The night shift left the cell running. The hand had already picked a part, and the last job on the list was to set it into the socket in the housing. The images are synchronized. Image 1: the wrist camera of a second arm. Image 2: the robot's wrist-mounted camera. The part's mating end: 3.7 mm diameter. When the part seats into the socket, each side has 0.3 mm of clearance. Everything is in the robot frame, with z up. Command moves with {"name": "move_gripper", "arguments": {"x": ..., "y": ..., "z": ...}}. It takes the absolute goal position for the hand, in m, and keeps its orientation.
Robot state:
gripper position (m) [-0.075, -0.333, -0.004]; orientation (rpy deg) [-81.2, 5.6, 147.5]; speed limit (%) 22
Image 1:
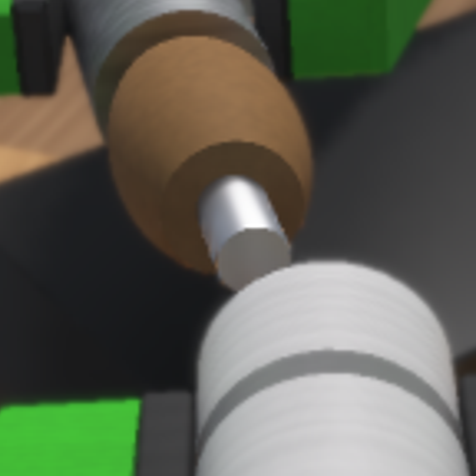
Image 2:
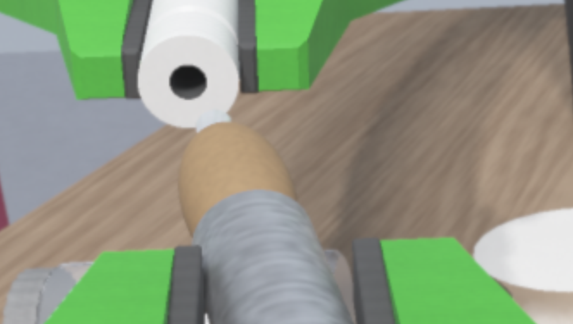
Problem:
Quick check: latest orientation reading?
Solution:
[-81.2, 5.6, 147.5]
